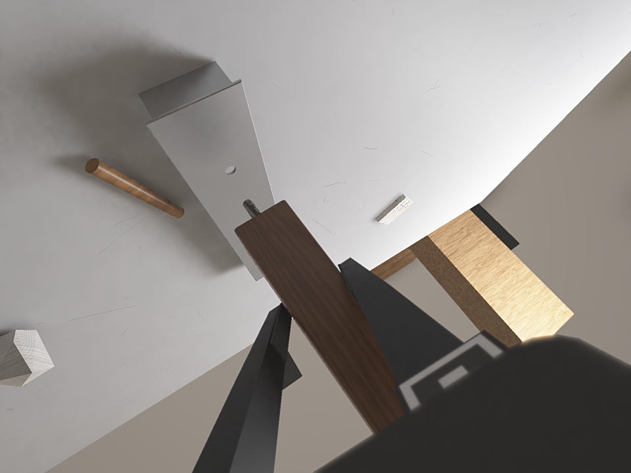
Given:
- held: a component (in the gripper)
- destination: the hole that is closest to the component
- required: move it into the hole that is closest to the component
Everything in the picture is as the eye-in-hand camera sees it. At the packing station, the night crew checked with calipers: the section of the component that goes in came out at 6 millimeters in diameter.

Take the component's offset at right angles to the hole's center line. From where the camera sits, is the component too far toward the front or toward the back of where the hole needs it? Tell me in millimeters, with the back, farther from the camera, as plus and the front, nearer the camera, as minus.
+4.4 mm
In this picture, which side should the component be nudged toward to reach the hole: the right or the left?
It should be nudged toward the right.
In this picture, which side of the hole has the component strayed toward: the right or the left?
It has strayed toward the left.
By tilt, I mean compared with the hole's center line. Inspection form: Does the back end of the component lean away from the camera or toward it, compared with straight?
The back end leans 6° toward the camera.
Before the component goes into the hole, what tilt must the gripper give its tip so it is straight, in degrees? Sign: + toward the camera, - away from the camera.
+6°
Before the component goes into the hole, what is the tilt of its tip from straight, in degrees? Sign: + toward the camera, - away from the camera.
-6°
